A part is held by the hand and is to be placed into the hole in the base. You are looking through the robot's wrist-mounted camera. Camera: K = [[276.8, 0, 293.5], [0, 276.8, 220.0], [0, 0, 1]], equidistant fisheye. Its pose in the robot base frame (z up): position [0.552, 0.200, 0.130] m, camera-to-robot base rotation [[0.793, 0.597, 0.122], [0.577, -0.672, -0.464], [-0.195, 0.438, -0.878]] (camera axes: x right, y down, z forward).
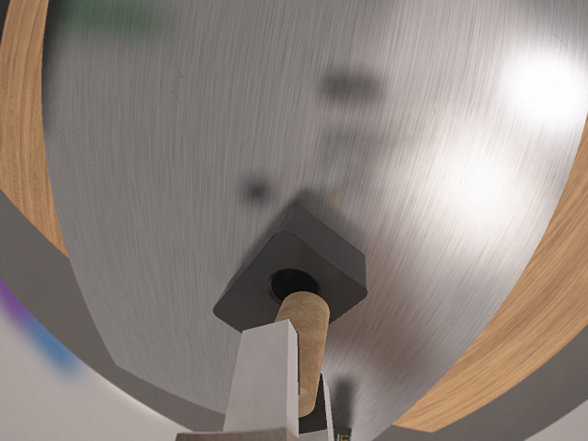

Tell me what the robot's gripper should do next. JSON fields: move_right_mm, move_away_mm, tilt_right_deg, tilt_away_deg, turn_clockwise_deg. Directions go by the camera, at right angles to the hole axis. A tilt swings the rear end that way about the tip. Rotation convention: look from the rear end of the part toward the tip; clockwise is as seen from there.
{"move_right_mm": -8.6, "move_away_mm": -3.7, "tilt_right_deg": 1, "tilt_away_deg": 8, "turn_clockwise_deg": 0}

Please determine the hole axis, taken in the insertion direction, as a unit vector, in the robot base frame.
[0.00, 0.00, -1.00]

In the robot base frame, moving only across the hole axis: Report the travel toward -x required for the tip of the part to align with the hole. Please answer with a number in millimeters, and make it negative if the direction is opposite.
+9

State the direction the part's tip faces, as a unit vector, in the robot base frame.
[0.08, -0.12, -0.99]

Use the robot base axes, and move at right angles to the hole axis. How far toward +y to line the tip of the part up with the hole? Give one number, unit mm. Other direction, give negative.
0
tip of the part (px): [305, 312]
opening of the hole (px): [293, 290]
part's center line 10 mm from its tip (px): [301, 324]
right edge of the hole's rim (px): [316, 296]
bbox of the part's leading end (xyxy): [281, 291, 329, 330]
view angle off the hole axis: 42 degrees
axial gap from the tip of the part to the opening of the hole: 9 mm
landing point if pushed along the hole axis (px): [308, 299]
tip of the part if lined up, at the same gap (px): [289, 302]
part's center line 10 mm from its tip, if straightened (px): [301, 326]
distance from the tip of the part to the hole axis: 9 mm
